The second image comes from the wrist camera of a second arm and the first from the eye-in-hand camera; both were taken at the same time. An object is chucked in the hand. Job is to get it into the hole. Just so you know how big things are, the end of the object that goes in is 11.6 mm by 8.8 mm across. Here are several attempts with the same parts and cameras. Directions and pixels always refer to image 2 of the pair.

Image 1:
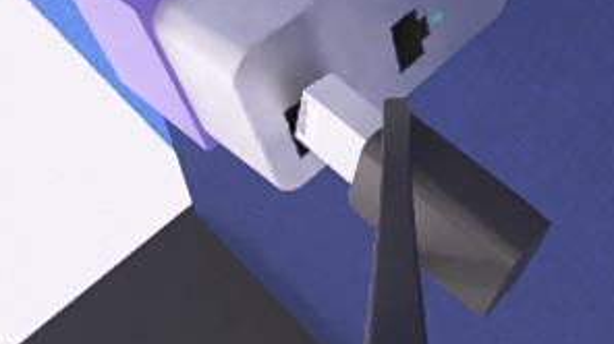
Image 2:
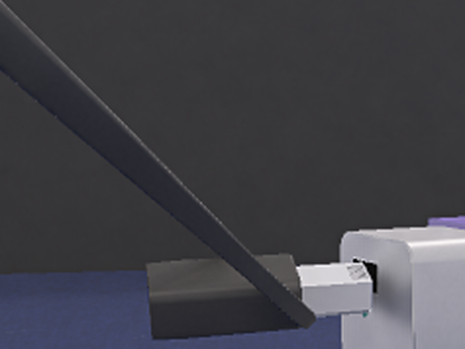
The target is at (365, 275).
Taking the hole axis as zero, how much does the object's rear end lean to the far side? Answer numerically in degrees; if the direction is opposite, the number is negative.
16.8
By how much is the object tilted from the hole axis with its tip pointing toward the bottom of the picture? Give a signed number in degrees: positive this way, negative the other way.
1.0

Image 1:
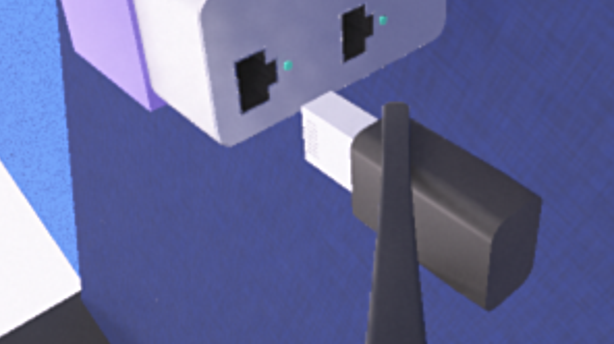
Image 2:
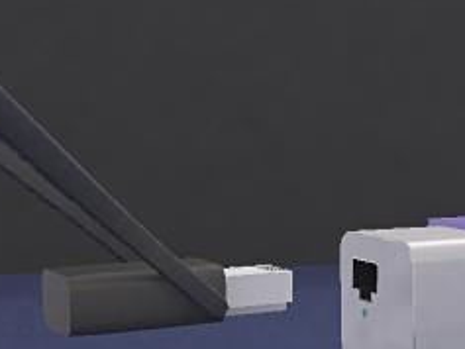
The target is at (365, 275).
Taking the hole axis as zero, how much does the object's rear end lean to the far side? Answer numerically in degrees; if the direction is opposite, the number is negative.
0.0
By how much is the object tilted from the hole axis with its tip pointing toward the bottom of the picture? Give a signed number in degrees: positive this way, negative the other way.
0.0

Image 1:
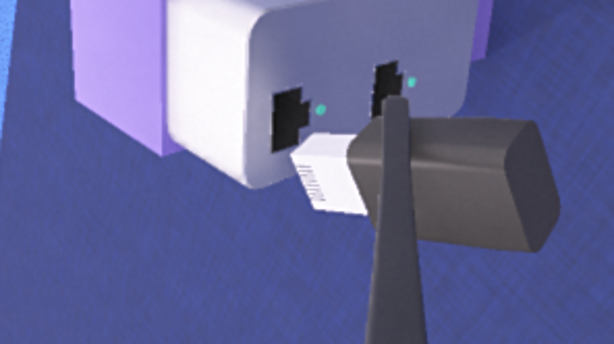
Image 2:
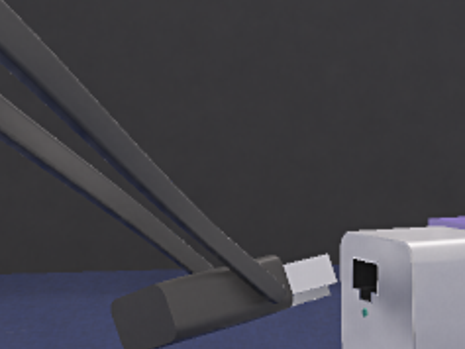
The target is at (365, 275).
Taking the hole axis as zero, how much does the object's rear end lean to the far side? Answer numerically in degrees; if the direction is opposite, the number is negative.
-17.2
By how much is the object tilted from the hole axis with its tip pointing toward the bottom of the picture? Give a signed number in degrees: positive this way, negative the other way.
-8.3

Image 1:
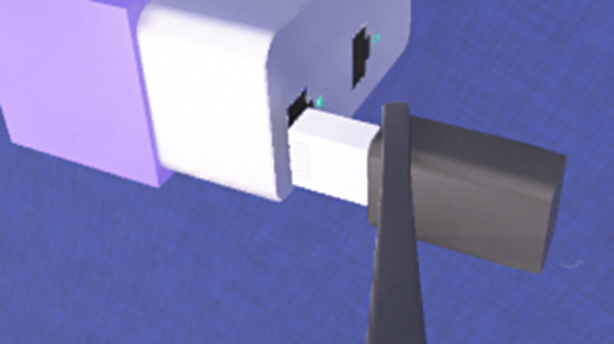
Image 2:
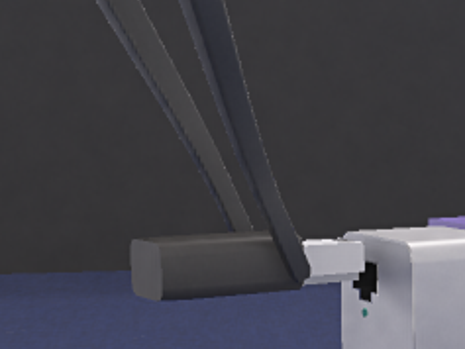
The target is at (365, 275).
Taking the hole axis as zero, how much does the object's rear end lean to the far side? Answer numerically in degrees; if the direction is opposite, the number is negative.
0.0
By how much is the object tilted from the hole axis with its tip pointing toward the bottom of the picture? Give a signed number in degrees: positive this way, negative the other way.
0.0

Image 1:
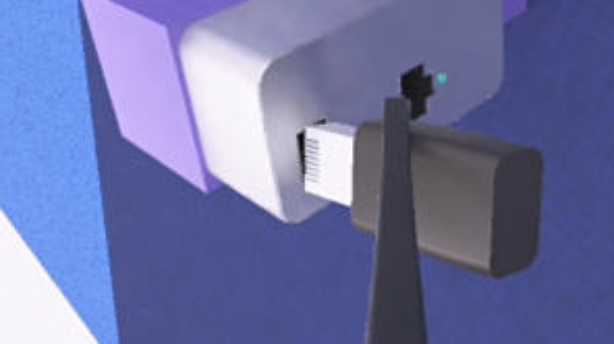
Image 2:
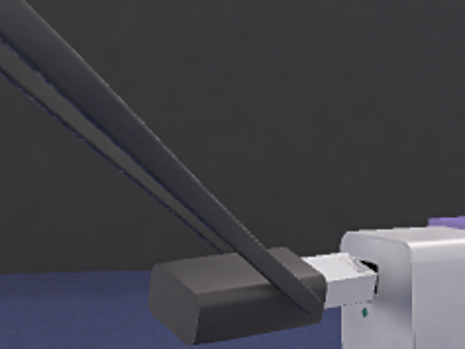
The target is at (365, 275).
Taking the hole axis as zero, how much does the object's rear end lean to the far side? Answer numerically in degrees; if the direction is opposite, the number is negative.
-9.9
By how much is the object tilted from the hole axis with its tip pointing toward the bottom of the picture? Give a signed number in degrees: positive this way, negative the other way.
-3.2

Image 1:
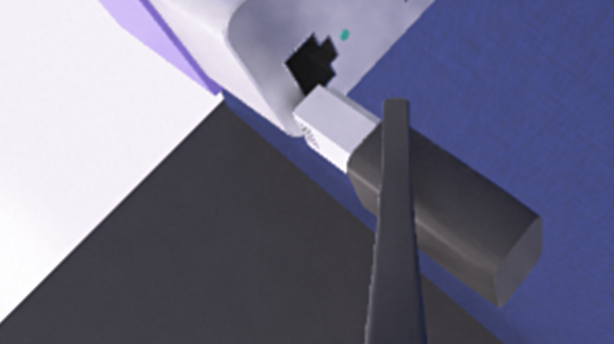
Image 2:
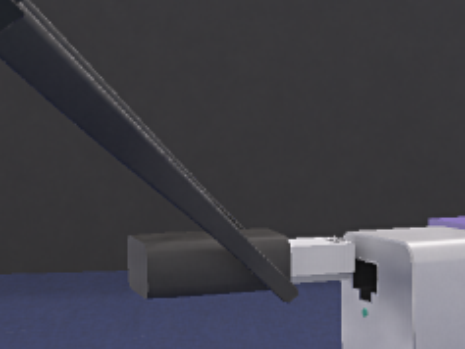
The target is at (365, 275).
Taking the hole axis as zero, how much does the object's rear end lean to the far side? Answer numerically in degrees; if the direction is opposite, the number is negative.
5.8
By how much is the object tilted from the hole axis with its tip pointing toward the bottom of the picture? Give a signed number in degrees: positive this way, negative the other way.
0.7
